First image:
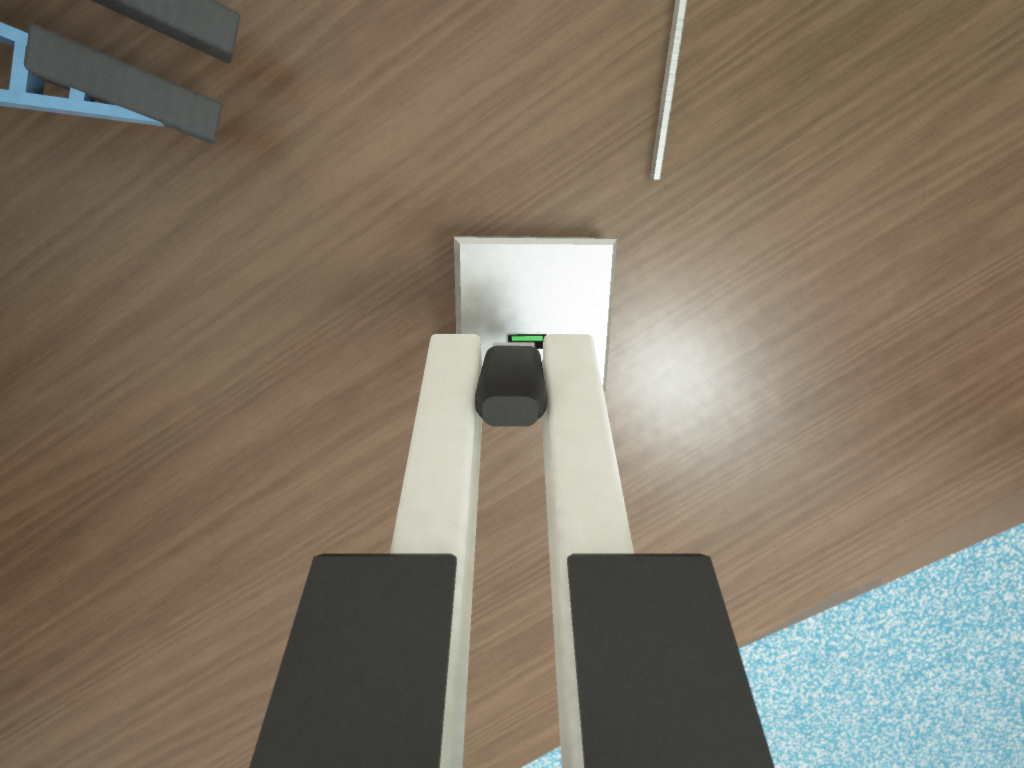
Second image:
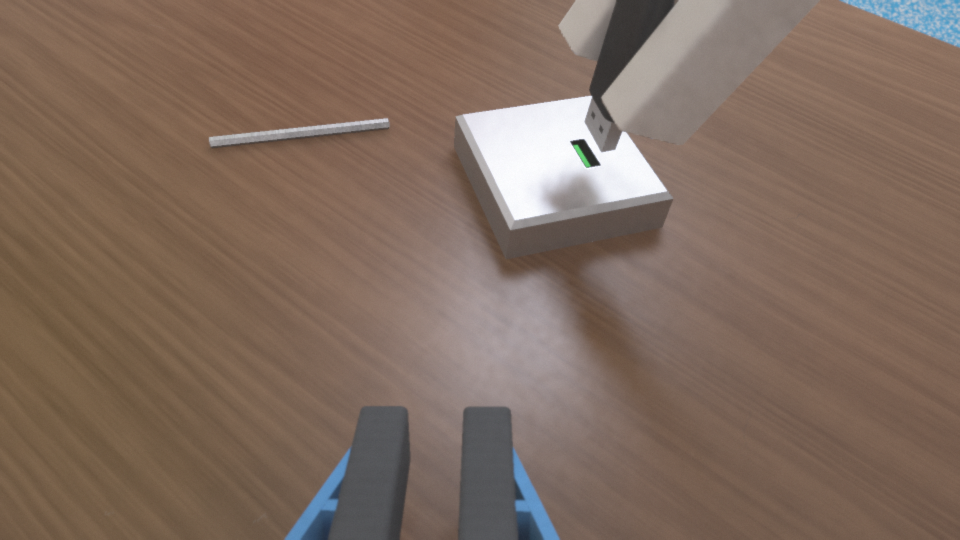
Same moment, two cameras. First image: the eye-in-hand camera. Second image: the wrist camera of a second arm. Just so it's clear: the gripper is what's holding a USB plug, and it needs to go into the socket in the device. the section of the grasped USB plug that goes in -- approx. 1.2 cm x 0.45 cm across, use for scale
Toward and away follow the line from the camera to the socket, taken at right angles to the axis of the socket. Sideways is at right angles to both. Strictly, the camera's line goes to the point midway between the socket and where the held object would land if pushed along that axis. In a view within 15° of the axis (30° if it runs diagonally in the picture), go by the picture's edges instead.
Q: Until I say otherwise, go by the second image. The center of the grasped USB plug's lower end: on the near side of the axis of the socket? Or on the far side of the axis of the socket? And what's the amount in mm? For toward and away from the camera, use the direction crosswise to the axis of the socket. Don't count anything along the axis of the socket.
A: 4.7 mm to the near side
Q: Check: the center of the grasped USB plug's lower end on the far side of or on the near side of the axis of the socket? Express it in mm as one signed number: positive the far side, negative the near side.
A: -4.7
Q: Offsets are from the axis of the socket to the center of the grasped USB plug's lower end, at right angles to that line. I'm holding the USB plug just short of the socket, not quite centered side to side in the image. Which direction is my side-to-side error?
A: Rightward.
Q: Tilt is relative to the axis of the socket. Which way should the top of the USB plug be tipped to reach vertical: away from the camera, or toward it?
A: away
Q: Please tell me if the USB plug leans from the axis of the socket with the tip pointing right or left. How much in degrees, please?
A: 4° left
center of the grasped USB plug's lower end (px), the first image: (513, 349)
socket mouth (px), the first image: (527, 341)
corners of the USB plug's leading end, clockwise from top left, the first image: (493, 342), (534, 342), (534, 357), (493, 357)
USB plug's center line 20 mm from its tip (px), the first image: (512, 369)
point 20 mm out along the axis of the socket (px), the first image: (537, 358)
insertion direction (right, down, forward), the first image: [-0.10, -0.32, 0.94]
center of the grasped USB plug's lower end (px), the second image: (599, 136)
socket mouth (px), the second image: (585, 153)
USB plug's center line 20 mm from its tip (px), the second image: (619, 79)
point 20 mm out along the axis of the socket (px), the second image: (598, 95)
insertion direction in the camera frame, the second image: [-0.07, 0.65, 0.76]
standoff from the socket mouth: 10.7 mm
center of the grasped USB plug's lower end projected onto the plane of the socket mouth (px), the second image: (592, 165)
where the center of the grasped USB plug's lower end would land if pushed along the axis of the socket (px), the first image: (510, 341)
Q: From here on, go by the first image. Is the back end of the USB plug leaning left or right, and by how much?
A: Left, 6°
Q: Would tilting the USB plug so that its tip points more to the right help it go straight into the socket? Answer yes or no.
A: no
